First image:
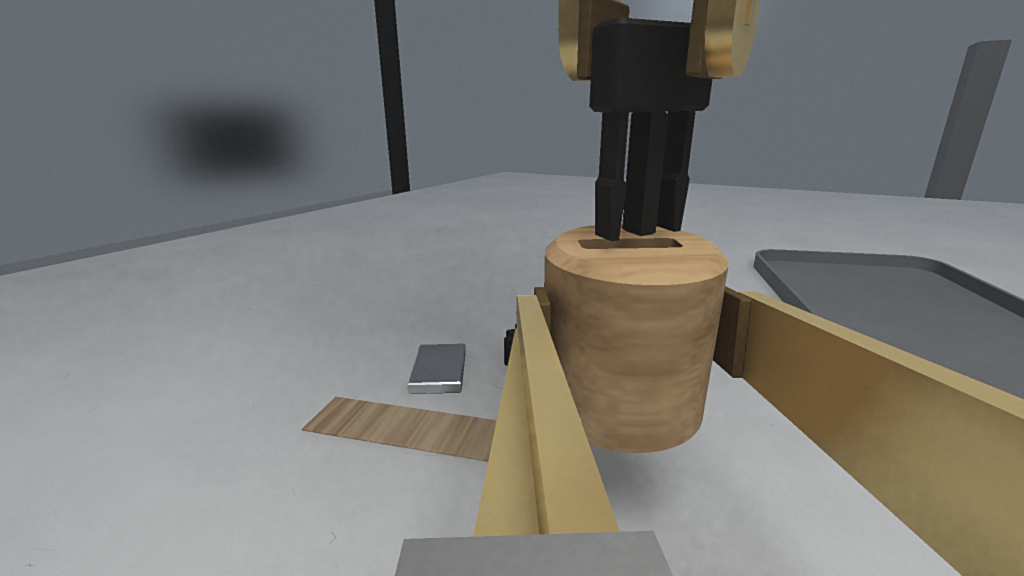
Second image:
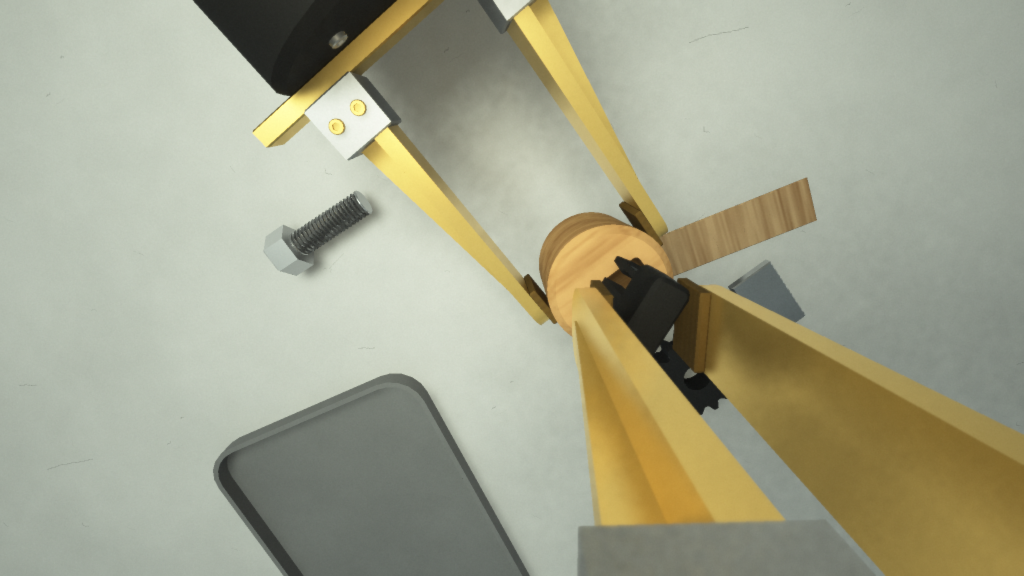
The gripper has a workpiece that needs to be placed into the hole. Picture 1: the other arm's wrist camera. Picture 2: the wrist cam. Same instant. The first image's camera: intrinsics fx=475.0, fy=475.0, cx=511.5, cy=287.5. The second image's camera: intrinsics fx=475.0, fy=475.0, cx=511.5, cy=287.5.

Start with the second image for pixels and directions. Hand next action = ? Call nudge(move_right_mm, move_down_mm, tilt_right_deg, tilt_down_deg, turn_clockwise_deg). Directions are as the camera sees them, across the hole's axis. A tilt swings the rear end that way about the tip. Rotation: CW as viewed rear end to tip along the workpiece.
nudge(2.2, 0.8, 0, 0, 24)

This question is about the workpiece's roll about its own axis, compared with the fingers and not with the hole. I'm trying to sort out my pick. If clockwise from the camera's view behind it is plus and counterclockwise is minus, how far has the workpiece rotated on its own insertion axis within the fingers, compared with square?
29.5°

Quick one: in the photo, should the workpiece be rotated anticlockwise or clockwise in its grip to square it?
It should be rotated anticlockwise in its grip.
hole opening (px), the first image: (629, 243)
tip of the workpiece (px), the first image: (638, 232)
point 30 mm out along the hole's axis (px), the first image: (641, 101)
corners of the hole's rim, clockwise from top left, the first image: (576, 239), (673, 237), (685, 247), (582, 249)
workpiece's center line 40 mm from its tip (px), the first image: (657, 27)
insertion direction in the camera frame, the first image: [0.01, 0.93, 0.37]
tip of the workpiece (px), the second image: (609, 286)
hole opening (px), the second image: (614, 286)
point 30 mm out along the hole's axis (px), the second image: (640, 316)
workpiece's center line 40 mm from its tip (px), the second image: (647, 331)
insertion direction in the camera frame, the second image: [-0.01, -0.25, 0.97]
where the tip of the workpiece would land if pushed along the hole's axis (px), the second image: (607, 284)
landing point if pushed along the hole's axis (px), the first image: (637, 245)
